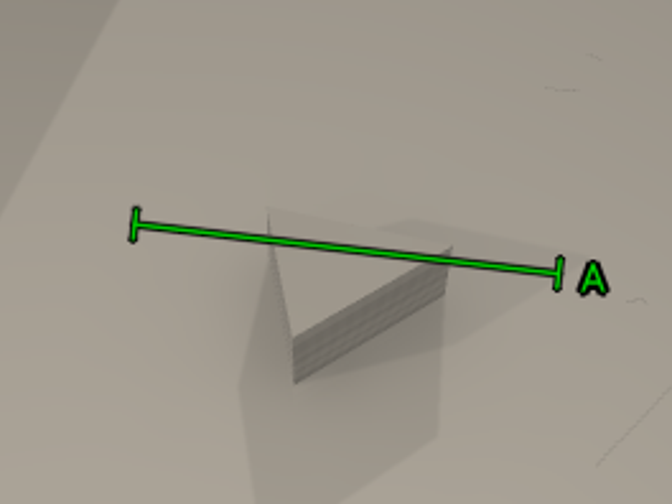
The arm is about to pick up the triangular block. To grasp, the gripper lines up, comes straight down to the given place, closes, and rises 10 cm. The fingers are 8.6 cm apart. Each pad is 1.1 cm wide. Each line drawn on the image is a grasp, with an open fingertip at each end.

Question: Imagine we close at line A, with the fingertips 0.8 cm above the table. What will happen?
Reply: It's held firmly, and lifts cleanly.
